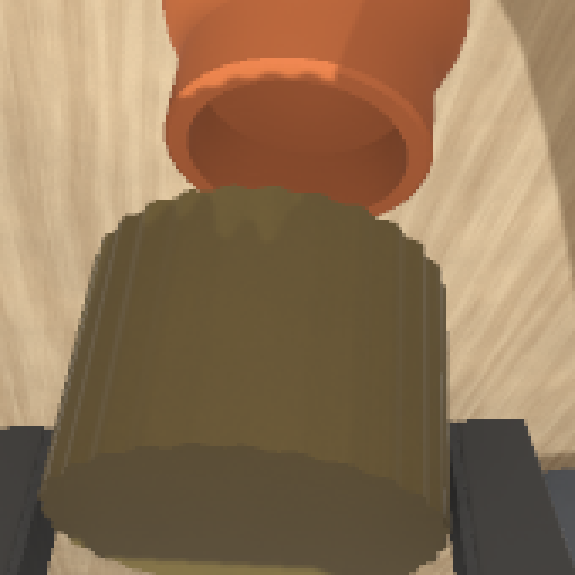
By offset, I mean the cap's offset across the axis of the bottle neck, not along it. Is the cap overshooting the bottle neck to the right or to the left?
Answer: left

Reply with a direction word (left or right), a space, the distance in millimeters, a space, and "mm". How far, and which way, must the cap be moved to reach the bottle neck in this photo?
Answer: right 1.2 mm

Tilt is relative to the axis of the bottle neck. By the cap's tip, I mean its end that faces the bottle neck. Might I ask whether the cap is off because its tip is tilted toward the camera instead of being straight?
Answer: No

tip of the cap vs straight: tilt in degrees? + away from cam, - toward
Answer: +2°
